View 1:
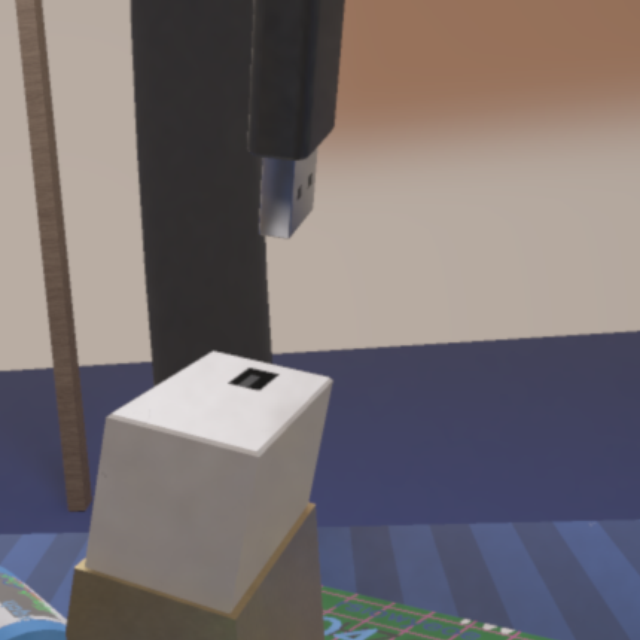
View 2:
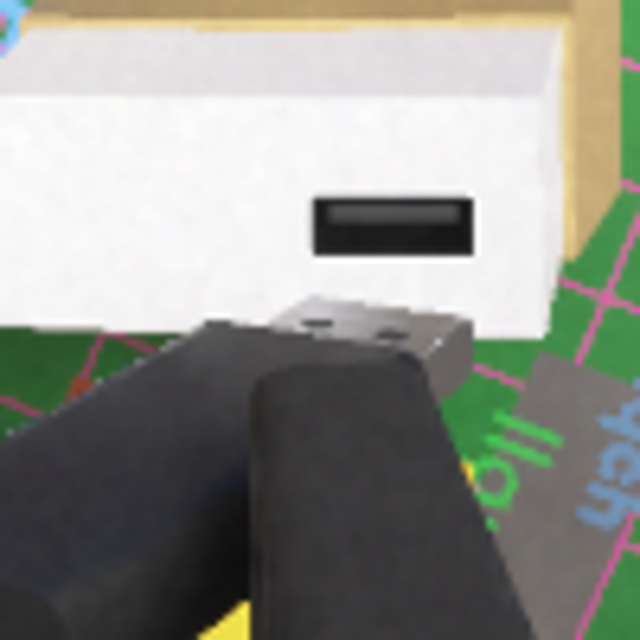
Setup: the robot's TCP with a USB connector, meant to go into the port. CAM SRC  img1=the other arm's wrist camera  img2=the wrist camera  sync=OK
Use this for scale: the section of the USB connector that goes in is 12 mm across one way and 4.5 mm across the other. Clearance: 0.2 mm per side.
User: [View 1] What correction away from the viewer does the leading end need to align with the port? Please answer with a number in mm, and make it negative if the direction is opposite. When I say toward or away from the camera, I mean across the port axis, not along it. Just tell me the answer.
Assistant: -3

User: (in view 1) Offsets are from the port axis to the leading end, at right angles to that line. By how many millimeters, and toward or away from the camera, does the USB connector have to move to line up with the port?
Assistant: 3 mm toward the camera.

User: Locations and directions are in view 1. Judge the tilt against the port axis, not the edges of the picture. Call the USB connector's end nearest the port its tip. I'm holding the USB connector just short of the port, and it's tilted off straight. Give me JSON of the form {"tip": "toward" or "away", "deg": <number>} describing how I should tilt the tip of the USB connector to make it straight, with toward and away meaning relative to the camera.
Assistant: {"tip": "toward", "deg": 16}

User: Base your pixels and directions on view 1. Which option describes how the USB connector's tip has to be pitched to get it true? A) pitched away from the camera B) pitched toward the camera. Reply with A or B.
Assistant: B

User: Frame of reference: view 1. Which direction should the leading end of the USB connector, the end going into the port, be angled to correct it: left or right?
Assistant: left

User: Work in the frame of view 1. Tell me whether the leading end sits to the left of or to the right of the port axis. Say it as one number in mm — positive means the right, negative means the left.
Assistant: 1
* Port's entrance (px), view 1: (254, 378)
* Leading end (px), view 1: (286, 222)
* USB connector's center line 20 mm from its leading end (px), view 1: (295, 83)
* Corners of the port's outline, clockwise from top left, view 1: (226, 383), (249, 367), (280, 374), (259, 391)
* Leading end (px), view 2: (390, 335)
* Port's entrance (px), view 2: (391, 226)
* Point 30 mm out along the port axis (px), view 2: (330, 375)
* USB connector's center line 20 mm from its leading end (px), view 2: (250, 433)
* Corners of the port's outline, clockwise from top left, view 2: (309, 196), (473, 196), (474, 256), (310, 255)
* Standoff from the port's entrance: 23 mm
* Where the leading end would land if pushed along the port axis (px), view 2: (430, 225)
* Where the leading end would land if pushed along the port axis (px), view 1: (258, 374)
